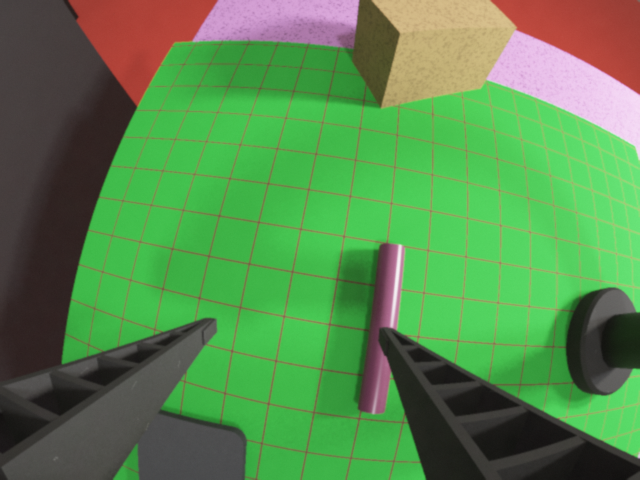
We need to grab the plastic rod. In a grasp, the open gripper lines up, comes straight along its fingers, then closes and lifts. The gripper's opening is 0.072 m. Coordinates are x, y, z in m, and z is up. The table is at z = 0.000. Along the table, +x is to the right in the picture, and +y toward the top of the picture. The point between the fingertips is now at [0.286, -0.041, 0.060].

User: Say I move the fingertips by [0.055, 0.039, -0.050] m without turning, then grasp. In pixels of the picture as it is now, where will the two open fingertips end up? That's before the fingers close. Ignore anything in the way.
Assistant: [333, 262] and [445, 266]

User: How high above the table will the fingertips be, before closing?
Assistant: 0.010 m

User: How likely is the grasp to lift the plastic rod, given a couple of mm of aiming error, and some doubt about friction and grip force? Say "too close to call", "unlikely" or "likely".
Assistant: too close to call

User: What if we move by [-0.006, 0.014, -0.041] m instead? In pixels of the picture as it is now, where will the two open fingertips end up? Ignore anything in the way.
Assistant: [230, 300] and [355, 306]

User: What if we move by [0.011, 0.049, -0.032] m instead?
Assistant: [258, 238] and [384, 243]

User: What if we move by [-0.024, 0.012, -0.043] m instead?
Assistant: [202, 303] and [322, 311]

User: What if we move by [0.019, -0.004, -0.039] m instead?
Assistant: [270, 332] and [398, 336]
